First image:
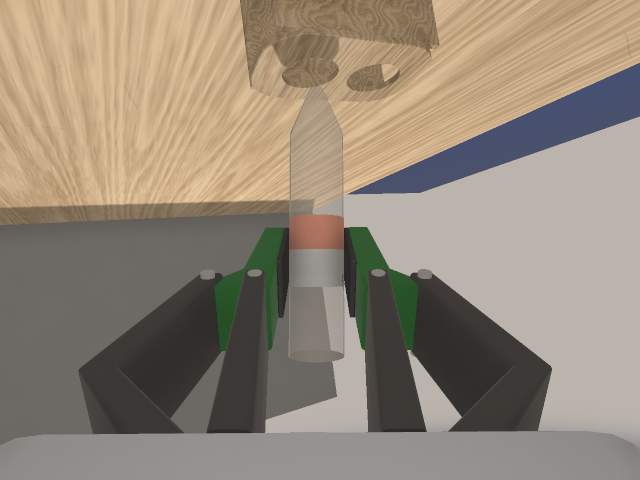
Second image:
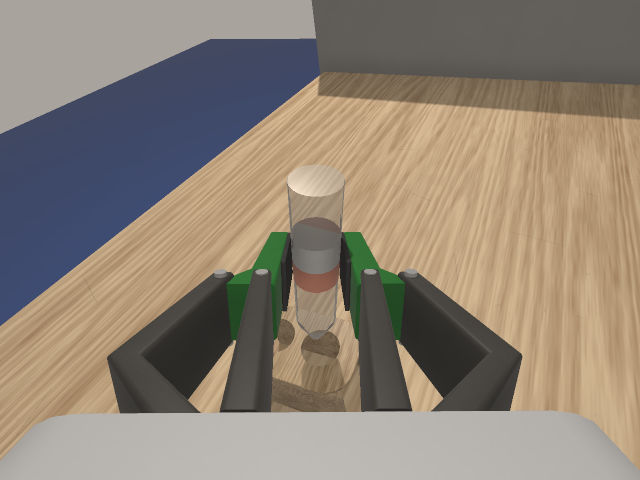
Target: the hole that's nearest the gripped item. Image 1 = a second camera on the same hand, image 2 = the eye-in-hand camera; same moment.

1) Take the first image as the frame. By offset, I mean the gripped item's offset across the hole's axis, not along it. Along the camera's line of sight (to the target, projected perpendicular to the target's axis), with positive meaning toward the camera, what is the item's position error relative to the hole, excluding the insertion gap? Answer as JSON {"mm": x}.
{"mm": -6.6}

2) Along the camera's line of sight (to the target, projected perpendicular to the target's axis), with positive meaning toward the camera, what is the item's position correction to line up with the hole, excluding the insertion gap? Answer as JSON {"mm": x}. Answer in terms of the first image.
{"mm": 6.6}

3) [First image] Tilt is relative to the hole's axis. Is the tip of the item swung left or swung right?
It's swung right.

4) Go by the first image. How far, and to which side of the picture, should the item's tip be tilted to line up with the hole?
7.5° to the left

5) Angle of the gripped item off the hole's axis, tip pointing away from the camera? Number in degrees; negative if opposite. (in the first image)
-0.4
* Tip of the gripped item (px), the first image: (316, 89)
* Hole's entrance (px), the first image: (310, 73)
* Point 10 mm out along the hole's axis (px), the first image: (313, 94)
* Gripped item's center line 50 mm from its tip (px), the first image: (316, 190)
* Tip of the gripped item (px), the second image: (316, 335)
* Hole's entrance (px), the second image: (320, 347)
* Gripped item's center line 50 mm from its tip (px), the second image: (316, 289)
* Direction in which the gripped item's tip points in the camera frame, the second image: [-0.01, 0.74, 0.67]
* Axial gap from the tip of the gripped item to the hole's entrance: 4.6 mm
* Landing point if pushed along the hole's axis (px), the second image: (316, 338)
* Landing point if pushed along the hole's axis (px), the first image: (315, 80)
